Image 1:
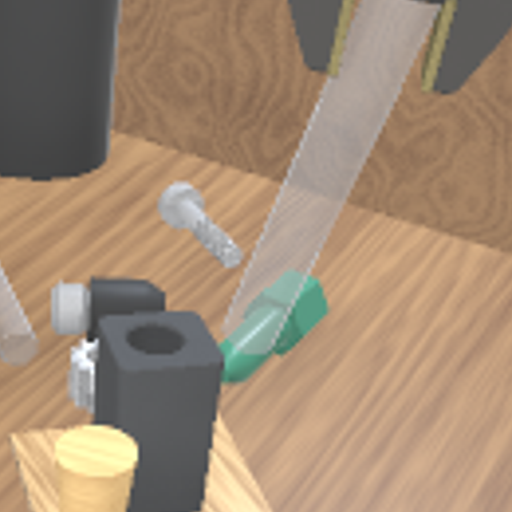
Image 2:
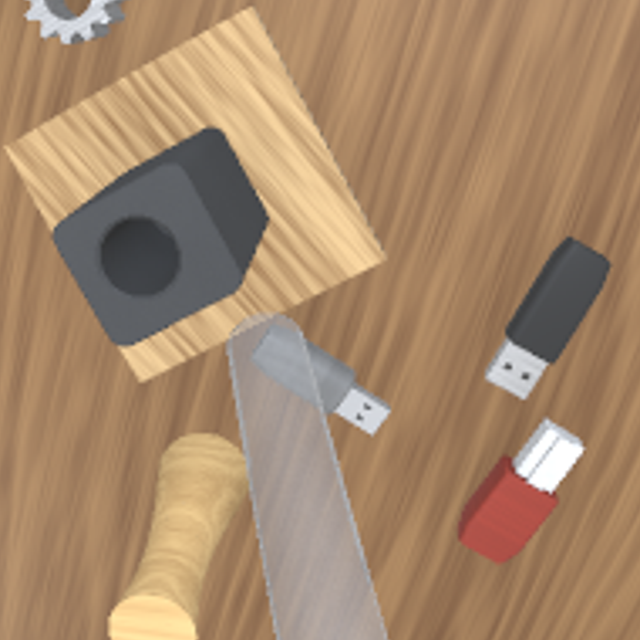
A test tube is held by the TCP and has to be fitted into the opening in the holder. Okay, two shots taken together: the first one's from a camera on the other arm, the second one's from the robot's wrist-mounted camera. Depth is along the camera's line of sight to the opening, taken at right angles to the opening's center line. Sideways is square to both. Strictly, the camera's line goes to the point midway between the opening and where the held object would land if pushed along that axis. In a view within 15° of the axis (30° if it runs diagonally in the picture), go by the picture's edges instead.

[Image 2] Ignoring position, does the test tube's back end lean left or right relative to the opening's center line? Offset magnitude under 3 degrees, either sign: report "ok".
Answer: Right

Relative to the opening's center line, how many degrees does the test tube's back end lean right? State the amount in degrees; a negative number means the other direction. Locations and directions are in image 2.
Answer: 17

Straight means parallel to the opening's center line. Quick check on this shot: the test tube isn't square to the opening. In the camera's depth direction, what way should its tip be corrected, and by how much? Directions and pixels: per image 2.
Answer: Away from the camera, 7°

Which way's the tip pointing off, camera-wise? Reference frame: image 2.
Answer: Toward the camera.
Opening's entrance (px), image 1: [155, 338]
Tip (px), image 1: [248, 335]
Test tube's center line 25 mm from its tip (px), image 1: [278, 269]
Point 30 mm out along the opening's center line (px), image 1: [165, 241]
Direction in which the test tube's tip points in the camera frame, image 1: [-0.23, 0.55, 0.80]
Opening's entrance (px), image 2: [138, 258]
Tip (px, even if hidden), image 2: [265, 343]
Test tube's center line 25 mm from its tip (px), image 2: [283, 425]
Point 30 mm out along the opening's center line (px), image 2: [101, 303]
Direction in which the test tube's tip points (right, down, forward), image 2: [-0.19, -0.47, 0.86]
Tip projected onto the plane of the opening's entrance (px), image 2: [272, 320]
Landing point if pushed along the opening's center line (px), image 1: [241, 378]

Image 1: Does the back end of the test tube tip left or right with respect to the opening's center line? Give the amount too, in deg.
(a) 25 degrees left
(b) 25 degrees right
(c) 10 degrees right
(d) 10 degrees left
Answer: c

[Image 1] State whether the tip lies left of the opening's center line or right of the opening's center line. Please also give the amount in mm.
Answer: 24.9 mm right

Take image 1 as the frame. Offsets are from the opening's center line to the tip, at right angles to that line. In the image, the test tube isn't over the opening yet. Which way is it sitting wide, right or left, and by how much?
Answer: Right, 24.9 mm
